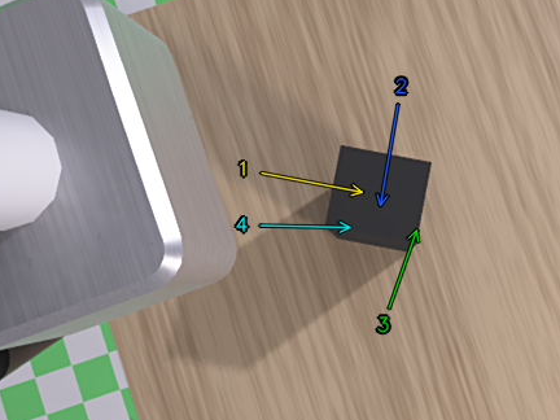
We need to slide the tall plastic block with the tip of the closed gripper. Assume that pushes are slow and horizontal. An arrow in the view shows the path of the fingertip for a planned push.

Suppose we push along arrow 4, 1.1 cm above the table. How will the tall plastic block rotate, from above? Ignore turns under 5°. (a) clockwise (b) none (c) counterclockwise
c
